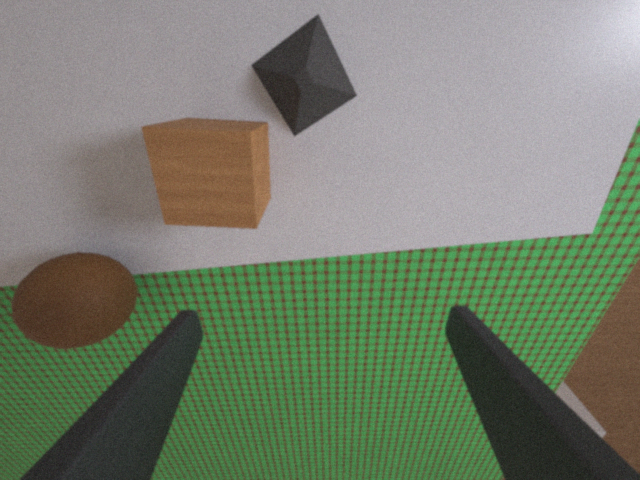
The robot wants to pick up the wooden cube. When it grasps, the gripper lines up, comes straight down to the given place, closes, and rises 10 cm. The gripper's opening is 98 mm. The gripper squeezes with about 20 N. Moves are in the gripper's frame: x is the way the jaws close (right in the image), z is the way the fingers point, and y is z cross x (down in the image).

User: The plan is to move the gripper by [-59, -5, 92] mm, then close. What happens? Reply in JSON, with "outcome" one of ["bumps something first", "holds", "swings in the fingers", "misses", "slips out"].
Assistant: {"outcome": "holds"}

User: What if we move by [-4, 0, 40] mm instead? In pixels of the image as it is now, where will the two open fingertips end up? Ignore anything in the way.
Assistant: [222, 266] and [409, 263]

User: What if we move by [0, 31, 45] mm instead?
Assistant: [240, 305] and [405, 303]

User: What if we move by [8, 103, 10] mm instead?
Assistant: [258, 435] and [420, 433]

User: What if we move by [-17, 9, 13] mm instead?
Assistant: [178, 316] and [393, 313]
